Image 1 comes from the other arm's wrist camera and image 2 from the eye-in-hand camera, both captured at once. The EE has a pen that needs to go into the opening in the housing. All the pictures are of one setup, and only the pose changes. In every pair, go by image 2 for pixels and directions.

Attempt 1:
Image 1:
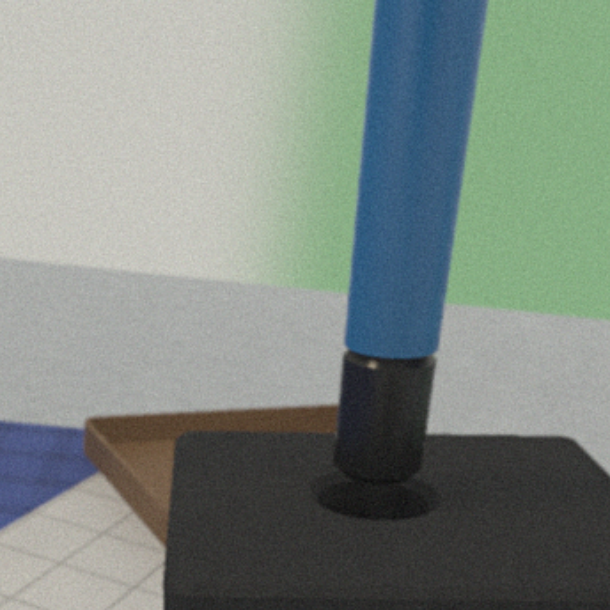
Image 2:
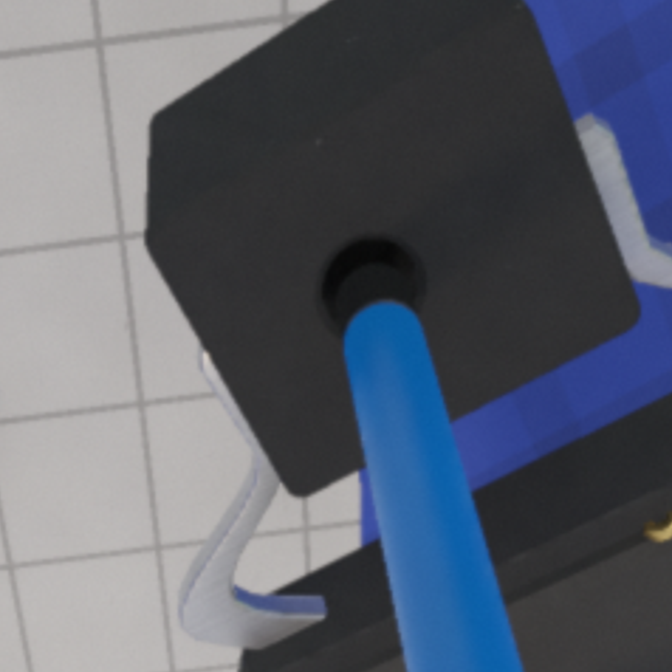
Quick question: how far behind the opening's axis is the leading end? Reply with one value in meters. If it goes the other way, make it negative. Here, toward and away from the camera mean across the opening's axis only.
0.0000

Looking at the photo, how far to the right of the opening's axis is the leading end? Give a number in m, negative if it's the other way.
0.0000

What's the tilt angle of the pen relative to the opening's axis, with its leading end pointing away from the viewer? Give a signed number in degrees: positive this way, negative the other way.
0
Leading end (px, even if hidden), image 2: x=372, y=298

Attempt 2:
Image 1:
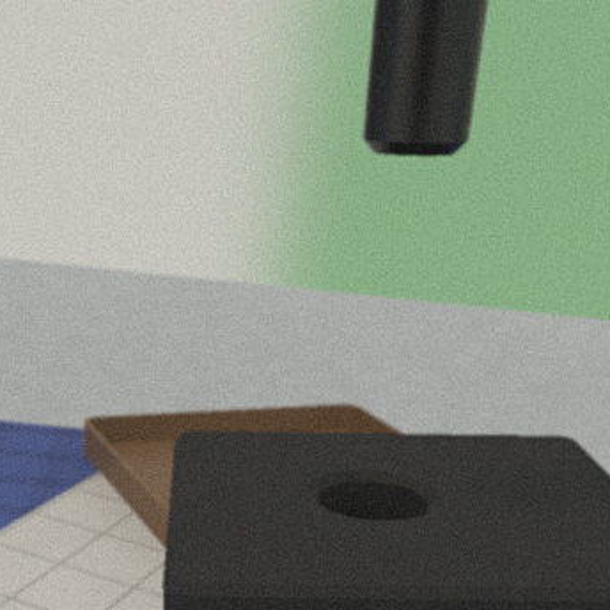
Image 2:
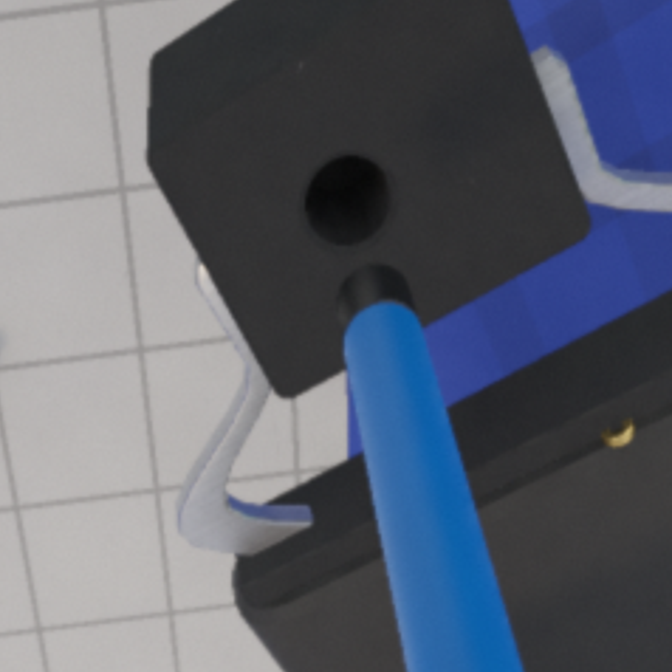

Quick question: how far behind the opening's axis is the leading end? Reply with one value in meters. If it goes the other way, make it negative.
0.0003

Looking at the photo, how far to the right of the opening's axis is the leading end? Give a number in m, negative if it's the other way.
0.0000

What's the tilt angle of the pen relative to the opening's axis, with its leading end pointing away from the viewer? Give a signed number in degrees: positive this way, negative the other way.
0
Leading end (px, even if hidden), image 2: x=372, y=298

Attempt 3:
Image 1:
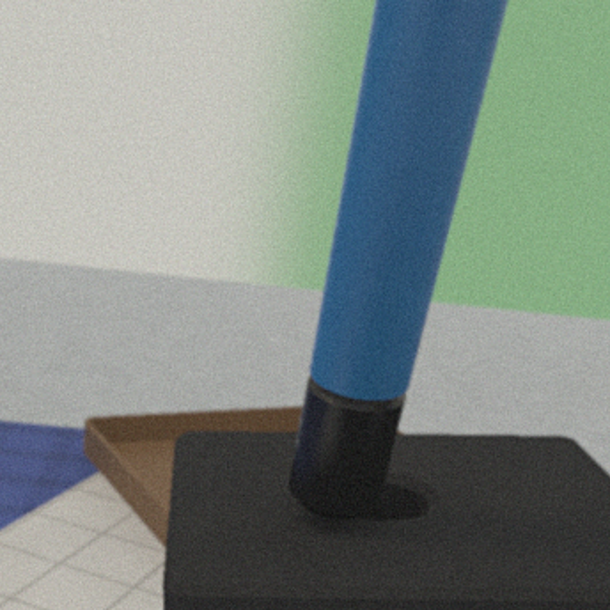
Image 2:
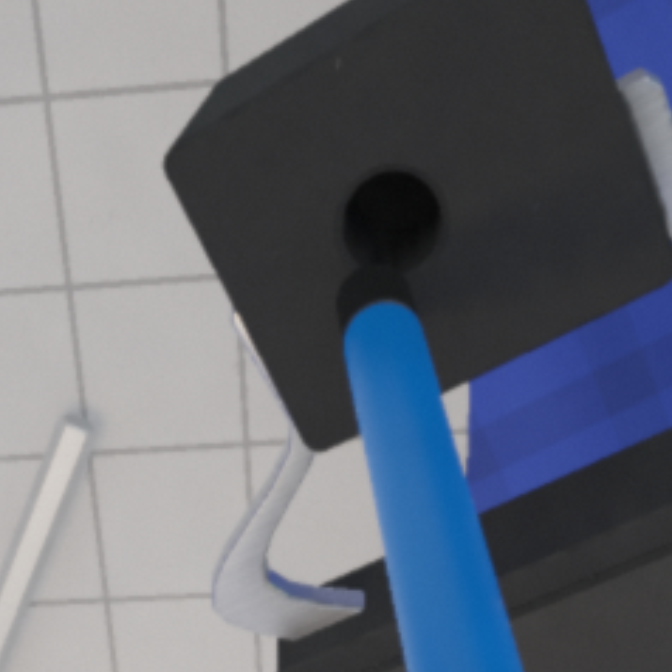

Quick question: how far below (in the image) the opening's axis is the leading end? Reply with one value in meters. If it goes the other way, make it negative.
0.0072

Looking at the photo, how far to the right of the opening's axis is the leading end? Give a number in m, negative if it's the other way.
-0.0014

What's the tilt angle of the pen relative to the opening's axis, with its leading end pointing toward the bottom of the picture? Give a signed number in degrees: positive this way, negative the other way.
-6
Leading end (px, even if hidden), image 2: x=372, y=298
